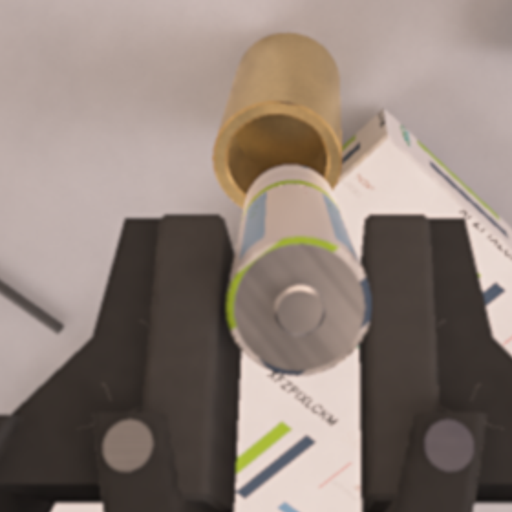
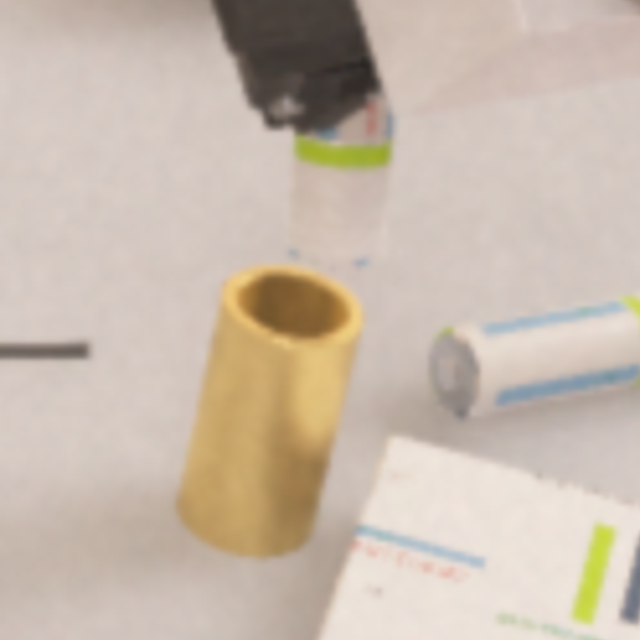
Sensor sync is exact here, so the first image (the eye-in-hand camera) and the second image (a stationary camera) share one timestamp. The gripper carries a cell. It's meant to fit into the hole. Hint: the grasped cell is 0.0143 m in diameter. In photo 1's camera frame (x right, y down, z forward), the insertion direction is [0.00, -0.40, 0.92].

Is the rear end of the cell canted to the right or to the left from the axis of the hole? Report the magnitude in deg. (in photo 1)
2° right
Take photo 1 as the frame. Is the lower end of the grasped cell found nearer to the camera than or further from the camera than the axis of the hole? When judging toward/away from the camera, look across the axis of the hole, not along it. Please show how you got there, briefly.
Photo 1: leading end at (290,210), hole at (277,162)
Photo 2: leading end at (334,254), hole at (293,303)
Let g be the gap along the axis, d the offset away from photo 1's camera, and s the offset to the right in photo 1
s ≈ 2.9 mm
In photo 1 it looks 7.1 mm out along the axis: 0.42 g + 0.91 d - 0.02 s = 7.1
In photo 2 it looks 8.2 mm out along the axis: 0.85 g - 0.45 d + 0.29 s = 8.2
Solving: g = 10.3 mm, d = 3.1 mm
Answer: Further
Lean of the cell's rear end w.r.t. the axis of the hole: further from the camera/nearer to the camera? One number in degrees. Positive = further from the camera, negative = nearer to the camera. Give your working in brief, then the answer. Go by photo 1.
Leading end at (290,210)
50 mm back along its center line: (299,308)
If it were straight, that would be at (270,438)
The difference has a component of 118.7 px nearer to the camera
At about 8.08 px/mm, that's 118.7 / 8.08 = 14.7 mm
Its rear end leans asin(14.7 / 50) = 17° that way, so its leading end points further from the camera
Answer: -17
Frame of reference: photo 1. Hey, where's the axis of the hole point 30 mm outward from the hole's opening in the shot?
(264,257)
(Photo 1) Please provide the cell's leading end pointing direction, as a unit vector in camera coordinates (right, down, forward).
[-0.06, -0.12, 0.99]
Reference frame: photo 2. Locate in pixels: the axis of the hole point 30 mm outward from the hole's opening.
(333,128)
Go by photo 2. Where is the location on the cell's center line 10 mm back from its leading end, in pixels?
(339,187)
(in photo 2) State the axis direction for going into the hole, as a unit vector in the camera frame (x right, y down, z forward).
[-0.12, 0.81, 0.57]
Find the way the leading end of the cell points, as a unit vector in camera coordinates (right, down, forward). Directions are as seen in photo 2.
[-0.04, 0.95, 0.32]
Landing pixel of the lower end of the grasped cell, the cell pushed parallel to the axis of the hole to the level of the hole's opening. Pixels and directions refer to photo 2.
(320,313)
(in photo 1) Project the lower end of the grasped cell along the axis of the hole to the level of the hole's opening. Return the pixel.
(293,181)
